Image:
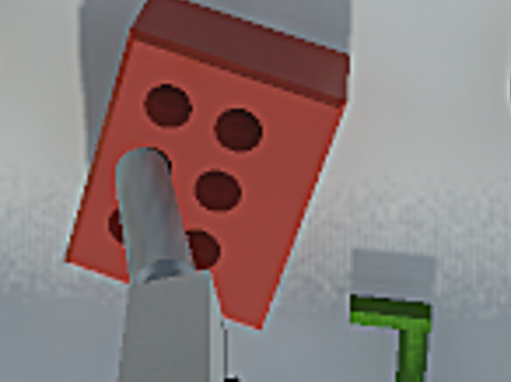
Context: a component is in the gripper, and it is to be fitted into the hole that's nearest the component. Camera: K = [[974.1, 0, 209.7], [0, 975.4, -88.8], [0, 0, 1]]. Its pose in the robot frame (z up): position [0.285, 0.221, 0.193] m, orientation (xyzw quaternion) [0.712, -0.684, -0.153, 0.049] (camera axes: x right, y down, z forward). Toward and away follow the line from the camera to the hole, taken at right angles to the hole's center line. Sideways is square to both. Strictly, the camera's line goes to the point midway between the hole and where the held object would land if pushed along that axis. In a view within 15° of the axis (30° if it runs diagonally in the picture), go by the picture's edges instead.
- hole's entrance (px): (167, 106)
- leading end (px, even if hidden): (141, 170)
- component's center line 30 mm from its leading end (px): (160, 263)
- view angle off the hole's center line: 30°
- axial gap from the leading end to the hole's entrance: 24.1 mm
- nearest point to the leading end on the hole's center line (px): (141, 171)
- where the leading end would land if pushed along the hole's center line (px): (167, 105)
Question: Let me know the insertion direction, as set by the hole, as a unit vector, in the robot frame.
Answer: [0.00, 0.00, -1.00]
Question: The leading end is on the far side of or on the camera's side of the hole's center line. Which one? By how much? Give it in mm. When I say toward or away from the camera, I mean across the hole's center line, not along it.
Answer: camera's side, 0.1 mm
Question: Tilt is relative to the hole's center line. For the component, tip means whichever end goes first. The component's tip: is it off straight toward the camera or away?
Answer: Away, by 12°.
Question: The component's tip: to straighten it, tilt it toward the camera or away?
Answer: Toward, by 12°.
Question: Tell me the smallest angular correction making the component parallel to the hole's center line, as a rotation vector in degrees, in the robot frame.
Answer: [-18, -6, 0]
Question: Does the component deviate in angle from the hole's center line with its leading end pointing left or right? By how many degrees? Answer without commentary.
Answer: left, 15°
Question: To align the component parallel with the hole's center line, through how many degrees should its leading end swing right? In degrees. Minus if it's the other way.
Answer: 15
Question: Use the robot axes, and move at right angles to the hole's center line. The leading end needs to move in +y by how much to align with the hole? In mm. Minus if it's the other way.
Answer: 0.0
